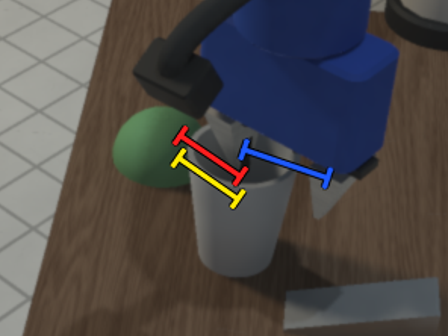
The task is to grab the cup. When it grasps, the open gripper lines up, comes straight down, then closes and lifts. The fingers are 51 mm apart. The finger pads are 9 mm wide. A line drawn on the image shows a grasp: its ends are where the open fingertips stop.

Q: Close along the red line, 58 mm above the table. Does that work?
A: Yes.
